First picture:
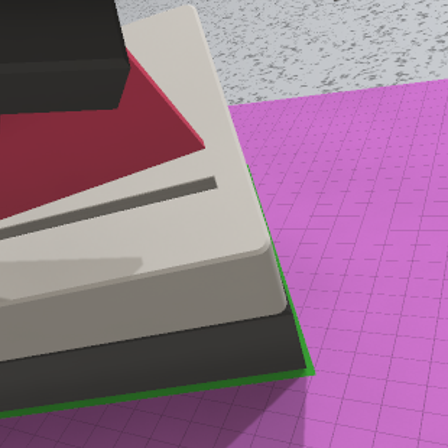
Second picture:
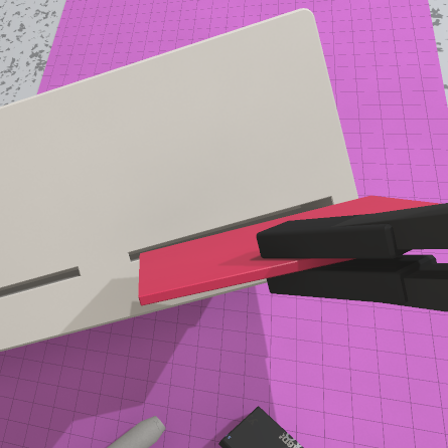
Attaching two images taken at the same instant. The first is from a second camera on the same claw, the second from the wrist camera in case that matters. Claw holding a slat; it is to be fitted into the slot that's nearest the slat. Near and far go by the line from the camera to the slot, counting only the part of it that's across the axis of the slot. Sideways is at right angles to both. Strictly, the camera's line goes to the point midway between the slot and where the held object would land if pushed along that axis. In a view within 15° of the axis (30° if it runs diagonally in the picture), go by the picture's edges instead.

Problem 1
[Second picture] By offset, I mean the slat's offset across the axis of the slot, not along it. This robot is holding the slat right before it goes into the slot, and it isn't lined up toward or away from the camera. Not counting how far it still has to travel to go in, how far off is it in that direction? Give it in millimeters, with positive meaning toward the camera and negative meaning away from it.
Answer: -1.5 mm
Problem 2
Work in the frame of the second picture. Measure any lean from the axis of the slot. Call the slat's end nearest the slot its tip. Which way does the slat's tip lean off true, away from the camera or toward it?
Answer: Away
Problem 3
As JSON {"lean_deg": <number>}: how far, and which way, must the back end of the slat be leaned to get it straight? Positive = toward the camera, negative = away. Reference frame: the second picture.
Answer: {"lean_deg": -8.0}
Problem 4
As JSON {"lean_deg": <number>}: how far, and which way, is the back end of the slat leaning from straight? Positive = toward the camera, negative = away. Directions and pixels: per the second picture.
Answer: {"lean_deg": 8.0}
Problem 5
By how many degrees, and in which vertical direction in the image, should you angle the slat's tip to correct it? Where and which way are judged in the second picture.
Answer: 6.1° down
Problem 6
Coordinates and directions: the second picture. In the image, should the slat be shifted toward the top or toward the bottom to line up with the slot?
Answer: Toward the bottom
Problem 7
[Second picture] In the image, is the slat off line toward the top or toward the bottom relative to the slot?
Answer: Toward the top
